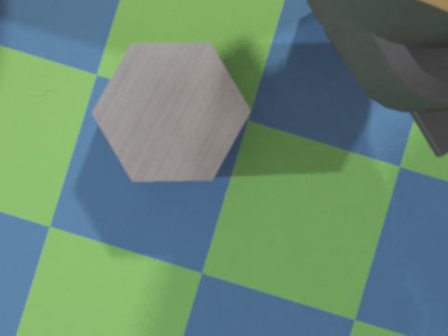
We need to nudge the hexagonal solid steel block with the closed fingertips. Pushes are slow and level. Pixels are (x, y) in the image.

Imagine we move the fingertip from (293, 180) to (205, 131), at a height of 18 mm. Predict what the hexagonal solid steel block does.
It slides along with almost no turn.
